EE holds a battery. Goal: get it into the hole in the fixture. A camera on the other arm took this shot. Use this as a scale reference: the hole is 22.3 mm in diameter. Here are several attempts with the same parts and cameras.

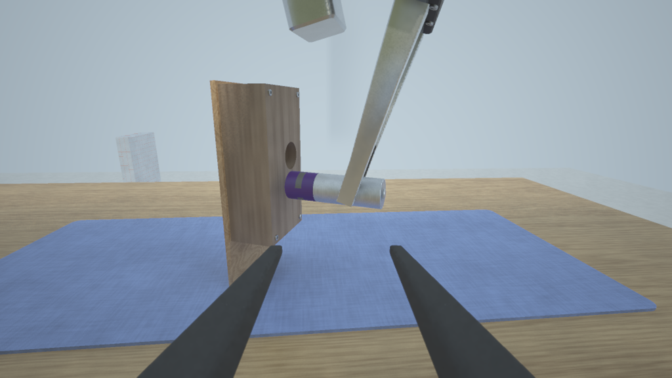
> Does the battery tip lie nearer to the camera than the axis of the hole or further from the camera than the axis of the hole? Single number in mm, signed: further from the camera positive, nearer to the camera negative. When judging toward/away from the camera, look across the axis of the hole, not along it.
-18.5
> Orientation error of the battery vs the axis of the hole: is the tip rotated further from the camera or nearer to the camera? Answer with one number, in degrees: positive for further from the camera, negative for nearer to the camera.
3

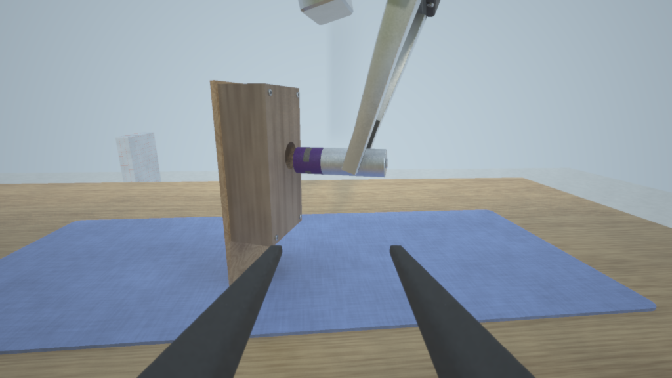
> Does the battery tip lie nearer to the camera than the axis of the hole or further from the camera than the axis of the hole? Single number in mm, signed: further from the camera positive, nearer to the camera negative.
-3.8
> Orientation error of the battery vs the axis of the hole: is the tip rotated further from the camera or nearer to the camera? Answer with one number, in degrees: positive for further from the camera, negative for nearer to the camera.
-1

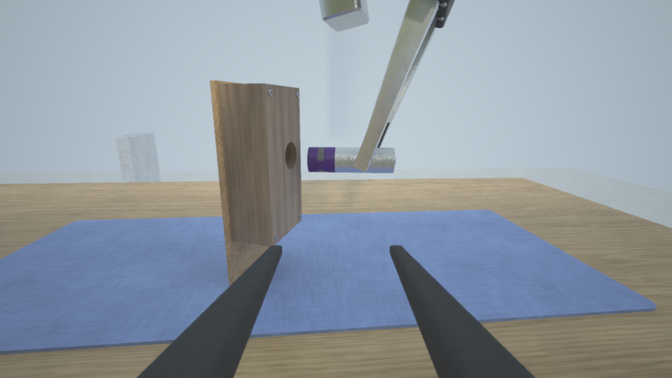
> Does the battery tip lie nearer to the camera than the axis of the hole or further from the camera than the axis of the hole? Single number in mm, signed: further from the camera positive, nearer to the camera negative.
9.2
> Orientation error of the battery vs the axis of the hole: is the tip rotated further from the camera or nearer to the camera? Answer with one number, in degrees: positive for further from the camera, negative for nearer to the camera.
-11

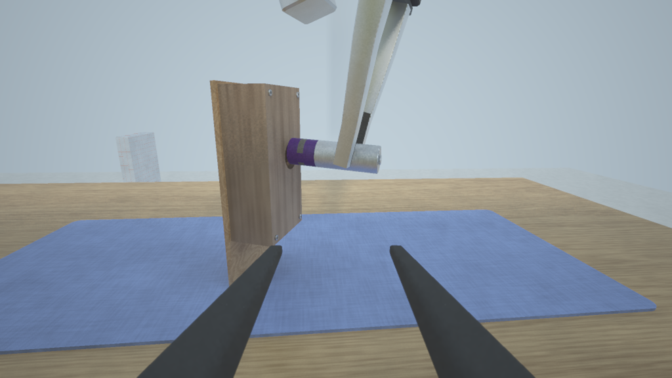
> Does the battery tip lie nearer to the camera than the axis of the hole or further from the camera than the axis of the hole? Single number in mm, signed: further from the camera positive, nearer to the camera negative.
-5.3
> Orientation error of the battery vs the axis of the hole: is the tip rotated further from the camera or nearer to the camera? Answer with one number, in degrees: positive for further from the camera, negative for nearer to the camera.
-1

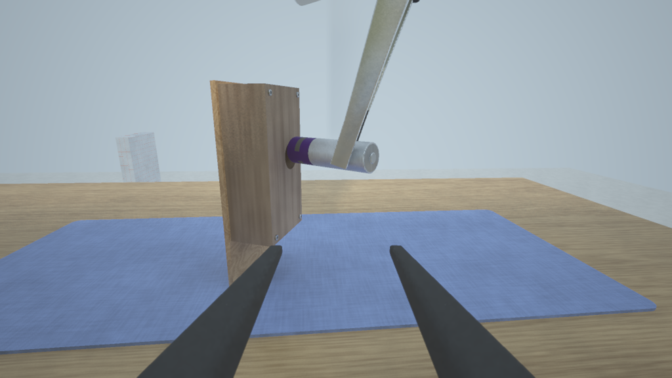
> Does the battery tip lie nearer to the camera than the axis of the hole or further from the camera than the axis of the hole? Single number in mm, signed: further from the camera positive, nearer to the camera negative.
-2.9
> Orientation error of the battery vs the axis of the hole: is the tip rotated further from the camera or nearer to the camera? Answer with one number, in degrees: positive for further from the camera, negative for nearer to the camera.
21

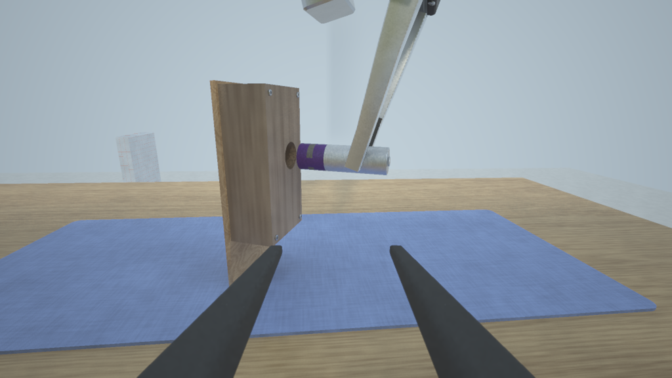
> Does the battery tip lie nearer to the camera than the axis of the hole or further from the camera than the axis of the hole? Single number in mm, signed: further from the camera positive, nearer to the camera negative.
0.0
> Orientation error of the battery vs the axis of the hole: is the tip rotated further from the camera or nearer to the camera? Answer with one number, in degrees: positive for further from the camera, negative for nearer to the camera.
0

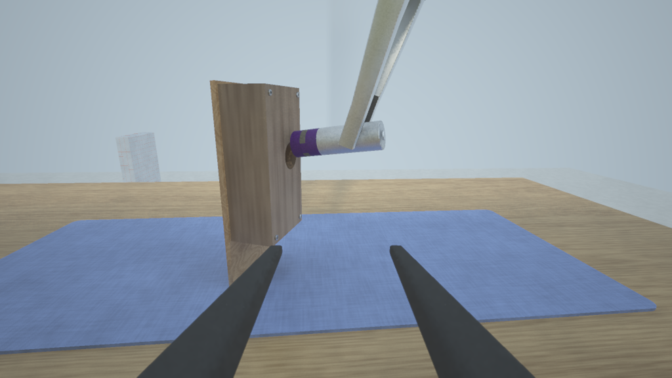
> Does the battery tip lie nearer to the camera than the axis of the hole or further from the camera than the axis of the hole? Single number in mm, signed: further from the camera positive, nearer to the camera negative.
-2.8
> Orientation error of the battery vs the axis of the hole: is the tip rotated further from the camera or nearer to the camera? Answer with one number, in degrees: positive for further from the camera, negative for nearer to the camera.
6

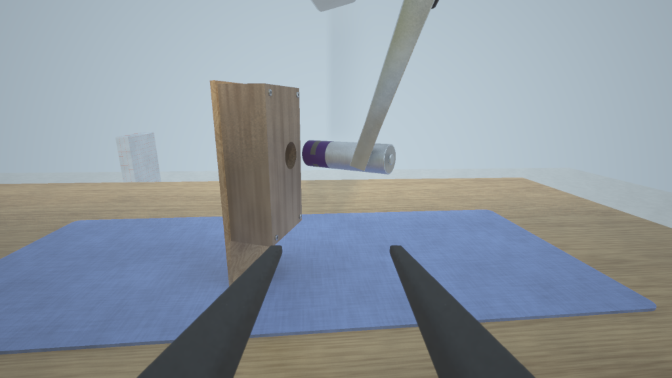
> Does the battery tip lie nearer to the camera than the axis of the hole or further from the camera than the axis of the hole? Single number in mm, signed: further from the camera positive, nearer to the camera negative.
2.9
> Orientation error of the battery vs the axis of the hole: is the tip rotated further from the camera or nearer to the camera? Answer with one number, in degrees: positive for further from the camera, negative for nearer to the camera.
17
